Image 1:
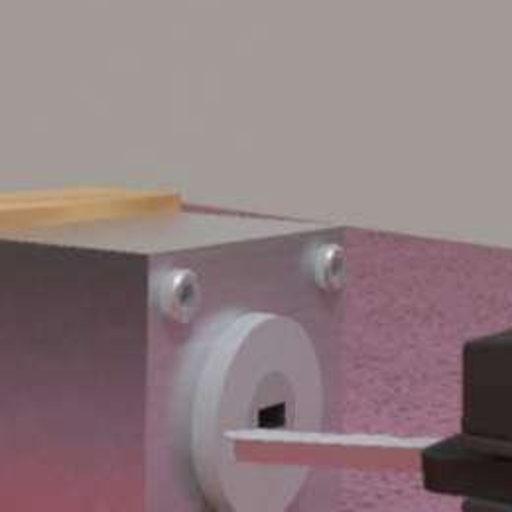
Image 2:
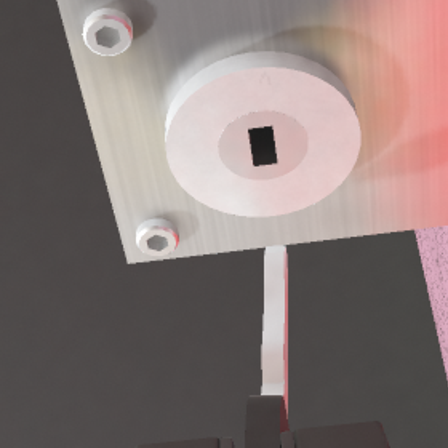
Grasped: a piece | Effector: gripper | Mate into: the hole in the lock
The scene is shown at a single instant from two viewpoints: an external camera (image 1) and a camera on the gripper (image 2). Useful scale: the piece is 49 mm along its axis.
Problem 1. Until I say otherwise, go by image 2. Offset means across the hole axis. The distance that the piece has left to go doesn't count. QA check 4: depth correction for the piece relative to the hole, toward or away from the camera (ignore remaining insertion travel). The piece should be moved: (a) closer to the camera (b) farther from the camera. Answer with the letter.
a

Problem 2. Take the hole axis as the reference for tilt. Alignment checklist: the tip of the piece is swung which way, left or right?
right
